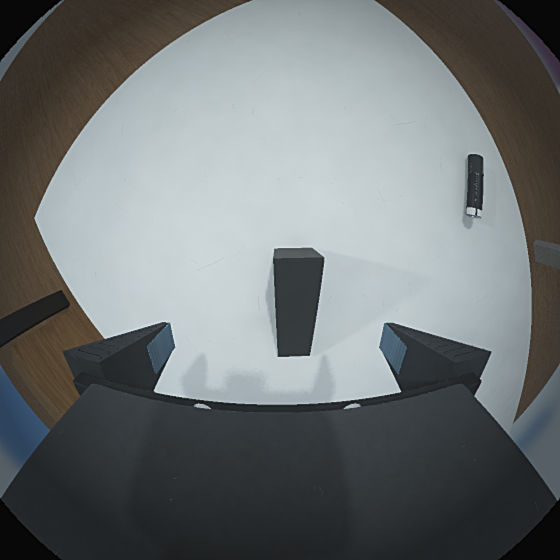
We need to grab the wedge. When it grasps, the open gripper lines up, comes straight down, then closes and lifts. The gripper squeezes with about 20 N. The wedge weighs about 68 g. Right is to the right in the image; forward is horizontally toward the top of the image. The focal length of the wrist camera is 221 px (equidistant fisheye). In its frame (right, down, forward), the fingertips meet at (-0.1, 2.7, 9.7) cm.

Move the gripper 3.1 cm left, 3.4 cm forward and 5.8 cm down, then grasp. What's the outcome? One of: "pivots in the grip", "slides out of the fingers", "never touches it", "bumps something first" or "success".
bumps something first
